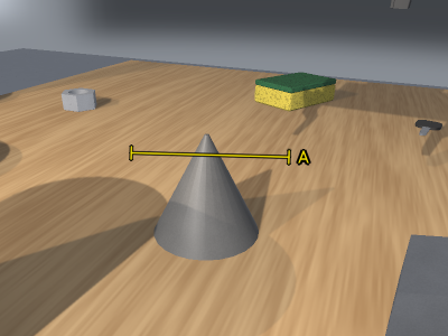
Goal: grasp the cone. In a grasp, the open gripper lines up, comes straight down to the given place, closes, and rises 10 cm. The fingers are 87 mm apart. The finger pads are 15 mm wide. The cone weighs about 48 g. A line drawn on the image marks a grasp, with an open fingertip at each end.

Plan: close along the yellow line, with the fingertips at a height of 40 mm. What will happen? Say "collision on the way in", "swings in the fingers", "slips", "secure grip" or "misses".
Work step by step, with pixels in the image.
Open fingertips: [131, 152] and [288, 157]
Way in: clear.
The fingers overlap it by 7 mm from their tips.
They meet a corner or a slope.
That's too steep for friction to hold.
Answer: slips
